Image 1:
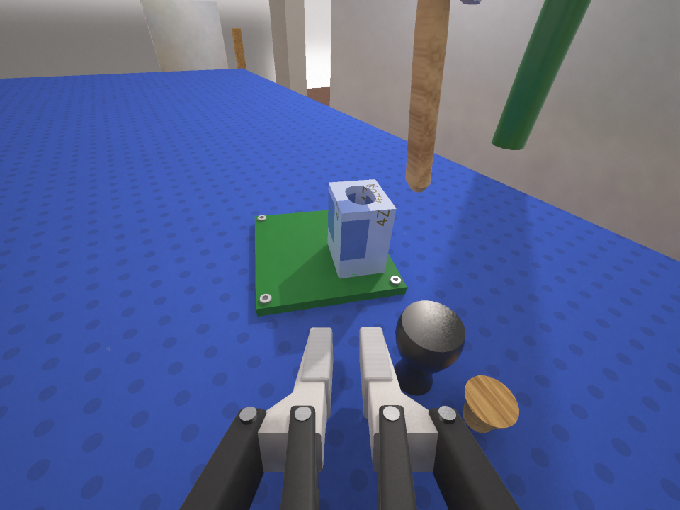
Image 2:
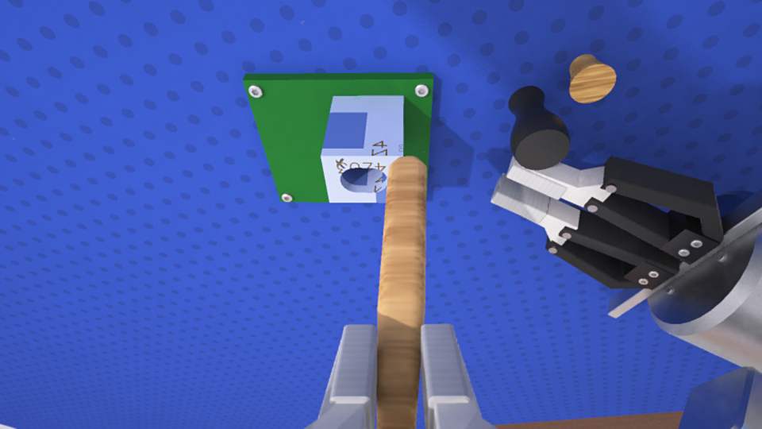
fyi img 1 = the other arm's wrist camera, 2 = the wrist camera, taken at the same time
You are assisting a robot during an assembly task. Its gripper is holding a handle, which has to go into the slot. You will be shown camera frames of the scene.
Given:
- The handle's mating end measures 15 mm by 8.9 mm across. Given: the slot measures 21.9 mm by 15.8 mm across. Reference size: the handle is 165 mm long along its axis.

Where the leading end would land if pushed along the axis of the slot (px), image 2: (407, 141)
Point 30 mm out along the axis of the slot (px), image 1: (365, 140)
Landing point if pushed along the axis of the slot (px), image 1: (412, 209)
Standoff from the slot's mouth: 12.2 mm
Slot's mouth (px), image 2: (363, 180)
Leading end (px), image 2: (407, 160)
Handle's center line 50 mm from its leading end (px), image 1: (427, 72)
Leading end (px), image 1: (416, 188)
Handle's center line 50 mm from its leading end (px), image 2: (402, 274)
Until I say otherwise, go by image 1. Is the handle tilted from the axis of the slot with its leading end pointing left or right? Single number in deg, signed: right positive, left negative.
+7.0
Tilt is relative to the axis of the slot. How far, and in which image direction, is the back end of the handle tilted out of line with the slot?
7.0° to the left
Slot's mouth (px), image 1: (360, 194)
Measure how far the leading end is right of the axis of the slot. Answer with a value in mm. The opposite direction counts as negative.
+28.9
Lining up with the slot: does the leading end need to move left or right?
Left
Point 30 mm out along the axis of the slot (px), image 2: (358, 231)
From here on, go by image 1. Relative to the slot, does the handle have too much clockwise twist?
No.
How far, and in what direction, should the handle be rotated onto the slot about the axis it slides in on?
3.4 degrees clockwise
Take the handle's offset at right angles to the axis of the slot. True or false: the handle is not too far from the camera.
True
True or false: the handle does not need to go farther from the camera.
False
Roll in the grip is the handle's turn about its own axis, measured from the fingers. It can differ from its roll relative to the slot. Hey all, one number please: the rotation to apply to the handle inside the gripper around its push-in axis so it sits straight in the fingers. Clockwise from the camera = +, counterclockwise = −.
3.8°
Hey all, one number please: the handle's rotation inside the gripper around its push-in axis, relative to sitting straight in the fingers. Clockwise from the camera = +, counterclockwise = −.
-3.8°
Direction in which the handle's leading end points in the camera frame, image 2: [0.06, -0.82, 0.57]
